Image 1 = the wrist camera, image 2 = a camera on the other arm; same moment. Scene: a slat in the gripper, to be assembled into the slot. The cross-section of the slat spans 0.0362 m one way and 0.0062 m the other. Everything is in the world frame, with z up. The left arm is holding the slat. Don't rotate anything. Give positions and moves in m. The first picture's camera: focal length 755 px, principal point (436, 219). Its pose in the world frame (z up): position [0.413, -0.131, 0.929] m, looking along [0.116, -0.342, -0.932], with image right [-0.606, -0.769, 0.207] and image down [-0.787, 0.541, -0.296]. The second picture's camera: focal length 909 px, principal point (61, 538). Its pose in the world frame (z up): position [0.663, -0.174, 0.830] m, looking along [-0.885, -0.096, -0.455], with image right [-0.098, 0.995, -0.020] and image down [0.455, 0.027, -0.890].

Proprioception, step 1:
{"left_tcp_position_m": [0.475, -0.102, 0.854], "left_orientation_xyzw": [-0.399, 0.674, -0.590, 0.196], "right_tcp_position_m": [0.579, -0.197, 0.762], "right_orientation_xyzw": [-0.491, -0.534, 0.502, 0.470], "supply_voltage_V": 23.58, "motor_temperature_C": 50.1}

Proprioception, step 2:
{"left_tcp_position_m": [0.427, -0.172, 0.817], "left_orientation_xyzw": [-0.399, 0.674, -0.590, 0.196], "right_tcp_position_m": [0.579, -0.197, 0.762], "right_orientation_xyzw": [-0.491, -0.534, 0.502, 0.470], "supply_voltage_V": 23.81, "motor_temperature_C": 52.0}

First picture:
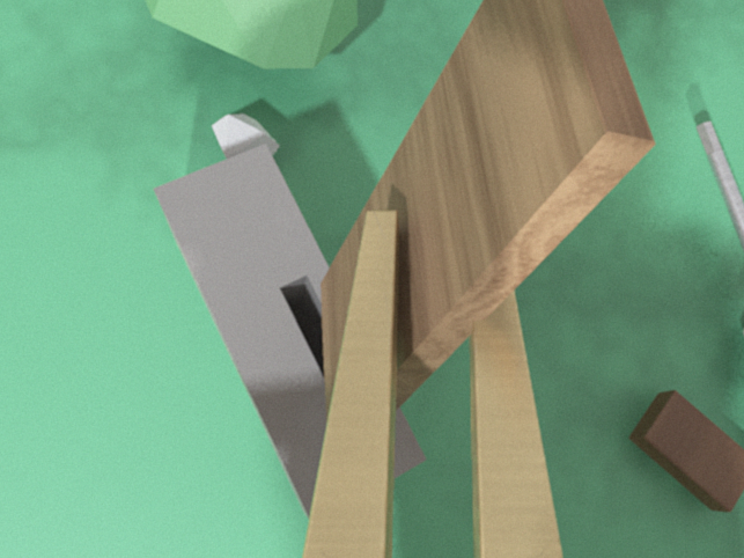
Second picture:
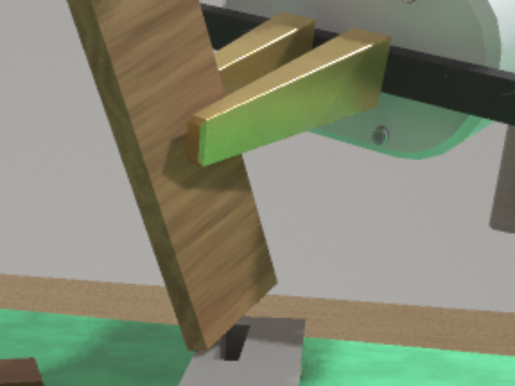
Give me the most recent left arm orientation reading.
[-0.399, 0.674, -0.590, 0.196]

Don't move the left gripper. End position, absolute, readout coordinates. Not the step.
[0.427, -0.172, 0.817]

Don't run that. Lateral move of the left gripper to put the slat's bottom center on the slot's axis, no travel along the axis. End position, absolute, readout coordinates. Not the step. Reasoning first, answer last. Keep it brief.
Now at [0.427, -0.172, 0.817]
Move by [0.002, 0.000, 0.000]
x: 0.427 + 0.002 = 0.429
y: -0.172 + 0.000 = -0.172
z: 0.817 + 0.000 = 0.817
Final answer: [0.429, -0.172, 0.817]
